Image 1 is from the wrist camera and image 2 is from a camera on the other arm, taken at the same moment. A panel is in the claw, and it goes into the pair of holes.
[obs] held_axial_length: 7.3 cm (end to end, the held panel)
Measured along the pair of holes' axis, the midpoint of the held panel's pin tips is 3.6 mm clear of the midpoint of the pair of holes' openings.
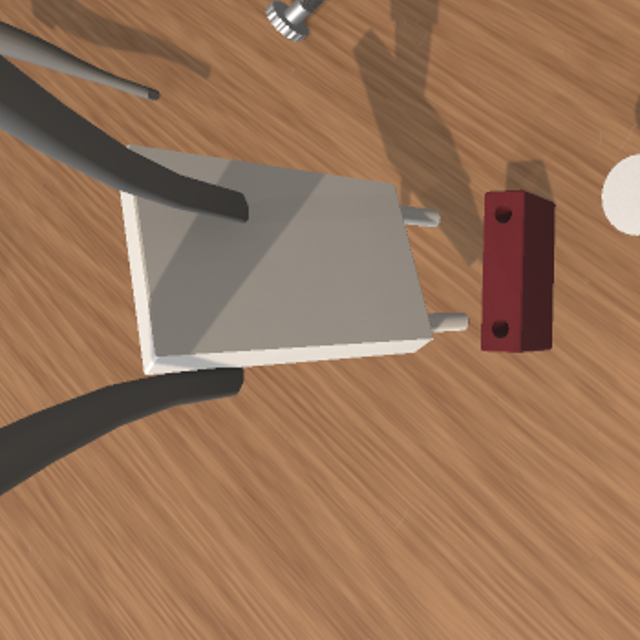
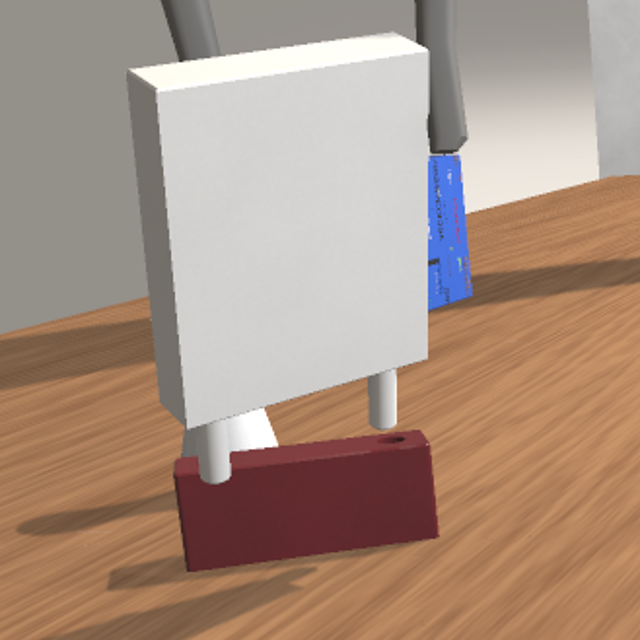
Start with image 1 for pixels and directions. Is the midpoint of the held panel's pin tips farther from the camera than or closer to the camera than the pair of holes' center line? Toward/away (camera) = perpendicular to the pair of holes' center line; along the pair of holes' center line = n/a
Farther

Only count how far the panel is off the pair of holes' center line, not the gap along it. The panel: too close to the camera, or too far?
Too far

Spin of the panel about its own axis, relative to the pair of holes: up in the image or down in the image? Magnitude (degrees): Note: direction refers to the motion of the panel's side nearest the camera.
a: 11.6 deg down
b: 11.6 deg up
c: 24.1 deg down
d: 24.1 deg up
d

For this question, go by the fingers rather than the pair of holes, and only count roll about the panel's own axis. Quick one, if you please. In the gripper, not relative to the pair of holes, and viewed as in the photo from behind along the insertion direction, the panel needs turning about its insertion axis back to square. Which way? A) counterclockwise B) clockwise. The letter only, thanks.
B

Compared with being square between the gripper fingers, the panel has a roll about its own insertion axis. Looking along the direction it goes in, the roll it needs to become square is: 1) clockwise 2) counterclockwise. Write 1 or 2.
1

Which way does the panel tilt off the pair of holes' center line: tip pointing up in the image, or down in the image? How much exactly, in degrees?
Up, 5.0 deg

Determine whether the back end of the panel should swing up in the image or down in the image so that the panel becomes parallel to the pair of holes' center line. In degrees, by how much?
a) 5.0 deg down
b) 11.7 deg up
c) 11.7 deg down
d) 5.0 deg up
d

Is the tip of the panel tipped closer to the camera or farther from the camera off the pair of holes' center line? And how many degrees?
Closer, 18.7 deg
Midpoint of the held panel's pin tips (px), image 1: (450, 268)
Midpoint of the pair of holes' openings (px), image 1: (501, 271)
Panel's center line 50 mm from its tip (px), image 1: (261, 261)
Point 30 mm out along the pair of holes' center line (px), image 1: (433, 261)
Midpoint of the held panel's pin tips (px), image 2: (302, 450)
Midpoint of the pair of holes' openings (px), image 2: (302, 450)
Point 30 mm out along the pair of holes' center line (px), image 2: (284, 296)
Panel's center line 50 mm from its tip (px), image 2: (290, 194)
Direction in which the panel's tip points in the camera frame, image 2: [-0.08, 0.85, 0.52]
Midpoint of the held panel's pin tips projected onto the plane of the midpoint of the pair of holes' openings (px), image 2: (304, 469)
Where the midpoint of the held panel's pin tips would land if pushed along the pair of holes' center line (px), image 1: (458, 269)

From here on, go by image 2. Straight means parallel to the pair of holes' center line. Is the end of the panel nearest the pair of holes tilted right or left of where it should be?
left
